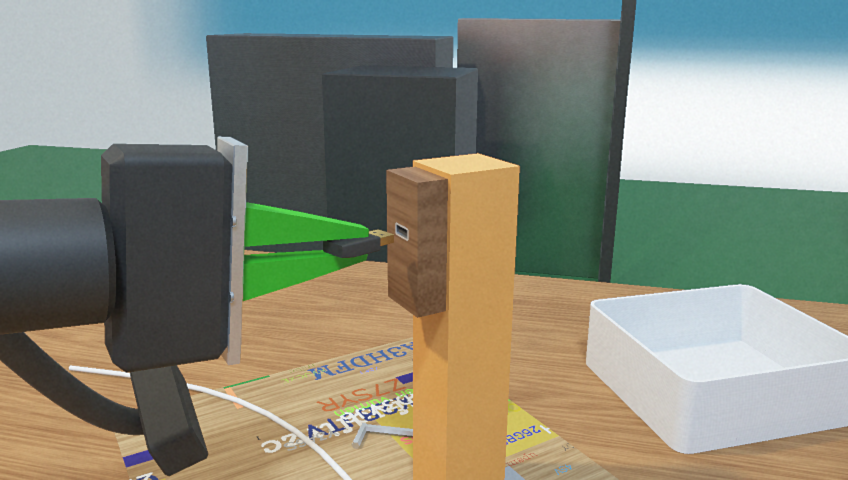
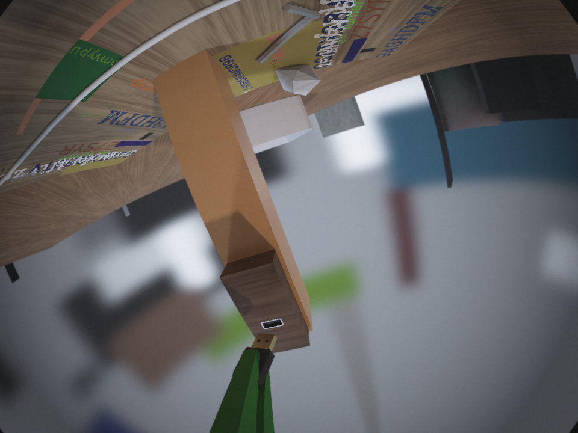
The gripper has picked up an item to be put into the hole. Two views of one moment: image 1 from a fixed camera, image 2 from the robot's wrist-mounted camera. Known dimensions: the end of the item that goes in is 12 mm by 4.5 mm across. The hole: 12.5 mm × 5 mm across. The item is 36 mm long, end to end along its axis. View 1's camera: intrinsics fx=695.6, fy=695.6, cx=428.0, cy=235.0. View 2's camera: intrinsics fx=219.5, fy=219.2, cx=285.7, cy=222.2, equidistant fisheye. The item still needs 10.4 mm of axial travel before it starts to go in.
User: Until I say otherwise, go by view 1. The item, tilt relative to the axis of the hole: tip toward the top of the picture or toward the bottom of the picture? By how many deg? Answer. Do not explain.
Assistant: up, 3°
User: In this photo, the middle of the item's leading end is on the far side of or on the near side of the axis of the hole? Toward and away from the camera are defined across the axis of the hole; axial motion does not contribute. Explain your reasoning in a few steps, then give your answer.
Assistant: View 1: tip at x=386, y=236, hole at x=401, y=231
View 2: tip at x=267, y=335, hole at x=272, y=323
Let g be the gap along the axis, d the offset away from view 1's camera, and s the offset downward in view 1
s ≈ 0.9 mm
In view 1 it looks 8.4 mm out along the axis: 0.89 g + 0.45 d = 8.4
In view 2 it looks 7.9 mm out along the axis: 0.7 g - 0.51 d - 0.5 s = 7.9
Solving: g = 10.5 mm, d = -2.0 mm
Answer: near side
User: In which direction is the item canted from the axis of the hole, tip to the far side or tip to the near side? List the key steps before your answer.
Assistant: If it were straight, the item would be seen about 64° from end-on
It's seen about 46° from end-on
Its tail end leans 64 - 46 = 18° to the near side, so its tip points to the far side
Answer: far side
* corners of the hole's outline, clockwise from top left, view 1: x=396, y=224, x=407, y=230, x=407, y=239, x=396, y=233
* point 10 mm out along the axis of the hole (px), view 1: x=384, y=234
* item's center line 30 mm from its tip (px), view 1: x=342, y=246
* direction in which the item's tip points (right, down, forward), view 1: [0.66, -0.17, 0.73]
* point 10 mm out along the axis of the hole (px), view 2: x=271, y=334
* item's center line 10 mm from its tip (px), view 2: x=261, y=348
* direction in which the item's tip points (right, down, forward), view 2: [0.30, -0.44, 0.85]
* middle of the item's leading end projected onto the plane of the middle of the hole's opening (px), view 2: x=269, y=324
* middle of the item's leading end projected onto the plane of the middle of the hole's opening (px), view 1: x=403, y=233
